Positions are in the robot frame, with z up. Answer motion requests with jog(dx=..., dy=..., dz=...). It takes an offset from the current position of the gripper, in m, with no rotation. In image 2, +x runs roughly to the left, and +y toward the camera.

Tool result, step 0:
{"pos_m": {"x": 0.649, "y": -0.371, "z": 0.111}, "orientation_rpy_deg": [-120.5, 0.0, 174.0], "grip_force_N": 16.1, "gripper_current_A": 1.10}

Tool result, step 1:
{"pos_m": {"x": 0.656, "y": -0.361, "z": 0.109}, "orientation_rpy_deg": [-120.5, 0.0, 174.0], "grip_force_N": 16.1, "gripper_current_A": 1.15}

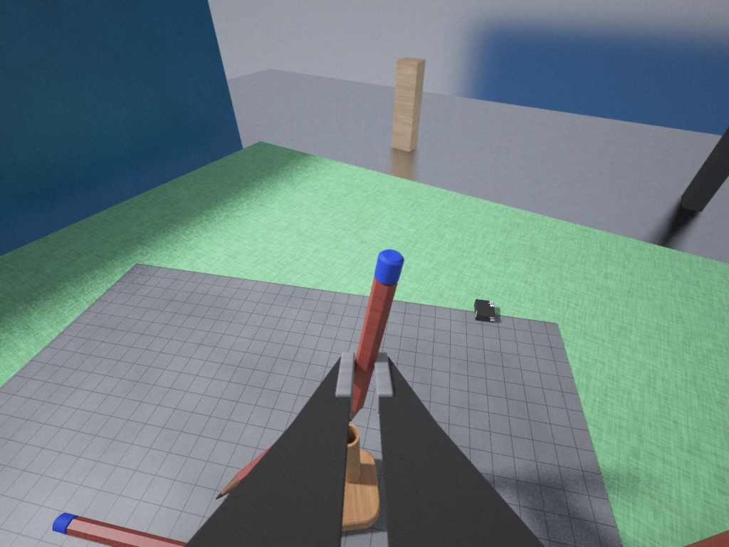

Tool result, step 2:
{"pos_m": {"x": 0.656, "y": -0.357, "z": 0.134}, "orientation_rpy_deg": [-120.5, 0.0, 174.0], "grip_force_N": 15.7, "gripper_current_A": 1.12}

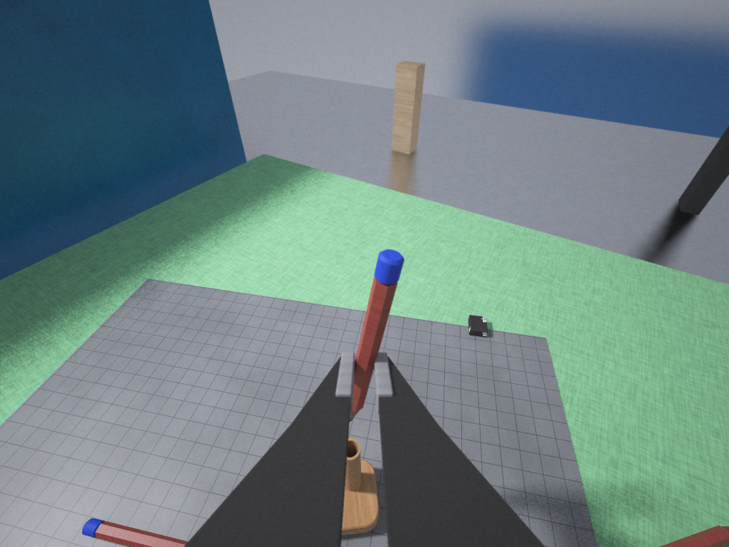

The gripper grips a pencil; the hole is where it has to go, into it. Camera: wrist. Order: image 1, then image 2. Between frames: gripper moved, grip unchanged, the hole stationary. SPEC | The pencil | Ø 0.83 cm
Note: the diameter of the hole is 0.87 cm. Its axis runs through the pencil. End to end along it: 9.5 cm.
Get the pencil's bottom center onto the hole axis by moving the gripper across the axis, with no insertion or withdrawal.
jog(dx=0.001, dy=0.000, dz=0.000)
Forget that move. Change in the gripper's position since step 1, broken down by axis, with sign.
{"x": 0.000, "y": 0.004, "z": 0.025}
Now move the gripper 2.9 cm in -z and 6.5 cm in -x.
jog(dx=-0.065, dy=0.000, dz=-0.029)
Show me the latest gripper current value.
1.12 A
